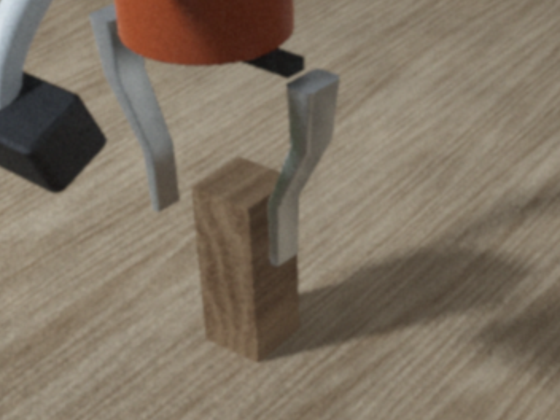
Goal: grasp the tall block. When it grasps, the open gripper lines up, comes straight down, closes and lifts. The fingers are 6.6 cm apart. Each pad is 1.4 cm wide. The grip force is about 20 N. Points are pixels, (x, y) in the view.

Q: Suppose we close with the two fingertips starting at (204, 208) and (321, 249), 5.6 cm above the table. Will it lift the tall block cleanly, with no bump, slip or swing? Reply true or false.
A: true
